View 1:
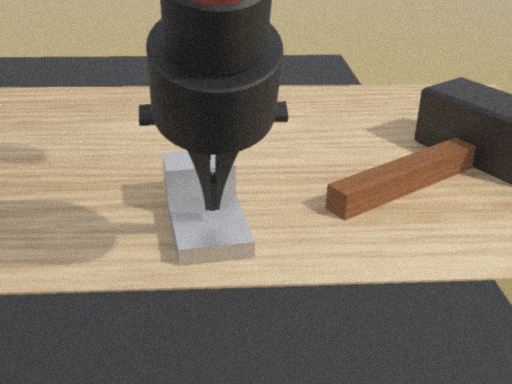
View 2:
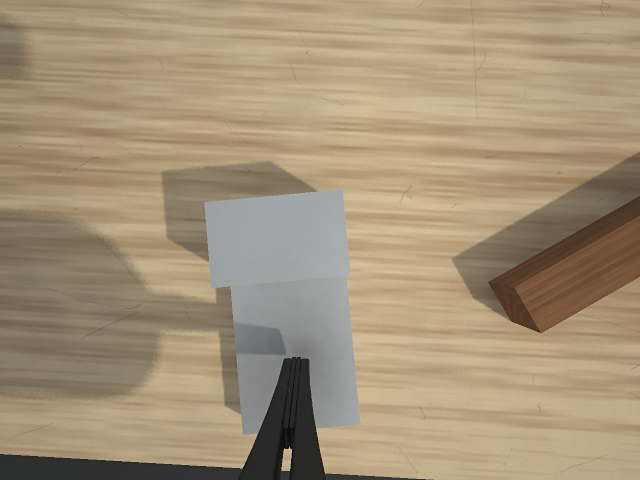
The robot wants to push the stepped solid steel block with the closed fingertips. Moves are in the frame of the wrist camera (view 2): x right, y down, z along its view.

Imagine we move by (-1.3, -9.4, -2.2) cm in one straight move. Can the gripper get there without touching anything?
No
